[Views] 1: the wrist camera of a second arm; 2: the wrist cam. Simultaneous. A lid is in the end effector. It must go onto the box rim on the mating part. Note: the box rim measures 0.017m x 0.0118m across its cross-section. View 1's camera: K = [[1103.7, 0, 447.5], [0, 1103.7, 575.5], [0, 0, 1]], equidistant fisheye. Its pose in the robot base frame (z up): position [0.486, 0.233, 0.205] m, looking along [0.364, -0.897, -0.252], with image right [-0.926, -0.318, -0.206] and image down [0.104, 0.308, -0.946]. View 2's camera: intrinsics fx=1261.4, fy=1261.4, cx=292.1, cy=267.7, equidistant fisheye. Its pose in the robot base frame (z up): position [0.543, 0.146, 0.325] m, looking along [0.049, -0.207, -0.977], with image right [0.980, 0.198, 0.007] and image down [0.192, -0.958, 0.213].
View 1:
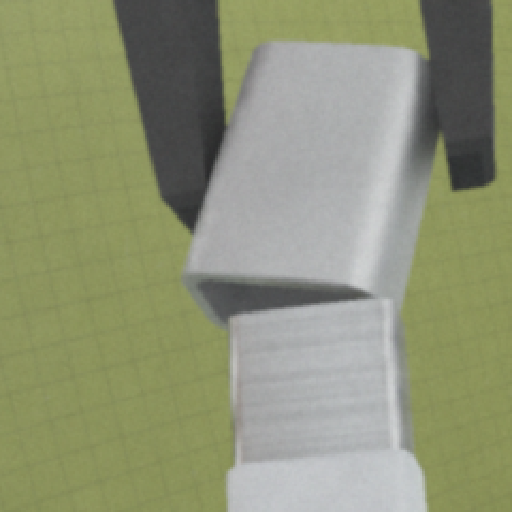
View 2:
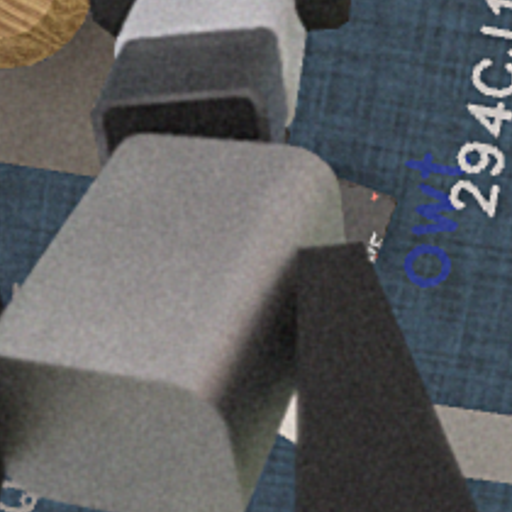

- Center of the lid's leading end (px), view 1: [288, 312]
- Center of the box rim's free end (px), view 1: [318, 324]
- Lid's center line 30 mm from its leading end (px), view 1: [347, 90]
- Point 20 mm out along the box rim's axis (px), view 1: [310, 152]
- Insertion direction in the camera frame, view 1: [0.08, 0.99, -0.09]
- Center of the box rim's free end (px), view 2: [184, 149]
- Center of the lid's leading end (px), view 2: [231, 212]
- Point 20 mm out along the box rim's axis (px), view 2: [150, 261]
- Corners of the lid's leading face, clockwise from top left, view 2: [108, 129], [336, 147], [351, 294], [140, 268]
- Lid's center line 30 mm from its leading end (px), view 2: [105, 440]
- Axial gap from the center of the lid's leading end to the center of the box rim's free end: 3.5 mm
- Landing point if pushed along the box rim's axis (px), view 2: [234, 193]
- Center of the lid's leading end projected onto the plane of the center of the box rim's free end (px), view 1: [289, 343]

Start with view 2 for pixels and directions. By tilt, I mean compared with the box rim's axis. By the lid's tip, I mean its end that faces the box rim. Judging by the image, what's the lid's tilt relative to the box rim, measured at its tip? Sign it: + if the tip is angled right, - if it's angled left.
11.2°

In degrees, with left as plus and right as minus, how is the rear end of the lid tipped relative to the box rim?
+11.2°

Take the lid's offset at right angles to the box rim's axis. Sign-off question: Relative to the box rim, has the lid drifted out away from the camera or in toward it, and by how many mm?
Out away from the camera, 3.4 mm

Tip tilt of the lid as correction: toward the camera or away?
As correction, the tip should be tilted 11.3° away from the camera.

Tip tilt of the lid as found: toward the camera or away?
As found, the tip is tilted 11.3° toward the camera.

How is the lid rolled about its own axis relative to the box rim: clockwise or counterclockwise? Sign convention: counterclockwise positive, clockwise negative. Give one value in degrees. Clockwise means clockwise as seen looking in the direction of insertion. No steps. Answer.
-1.6

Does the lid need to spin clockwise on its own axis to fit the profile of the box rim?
No

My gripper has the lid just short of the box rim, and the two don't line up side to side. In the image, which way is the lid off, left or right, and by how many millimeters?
Right, 5.8 mm

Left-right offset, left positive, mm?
-5.8 mm

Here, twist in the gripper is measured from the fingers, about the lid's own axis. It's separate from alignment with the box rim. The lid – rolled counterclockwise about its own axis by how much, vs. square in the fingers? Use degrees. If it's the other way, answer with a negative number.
-0.3

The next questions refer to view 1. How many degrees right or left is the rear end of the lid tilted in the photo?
15.4° right.

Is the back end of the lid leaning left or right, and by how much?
Right, 15.4°

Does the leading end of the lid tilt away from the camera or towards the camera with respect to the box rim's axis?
Towards
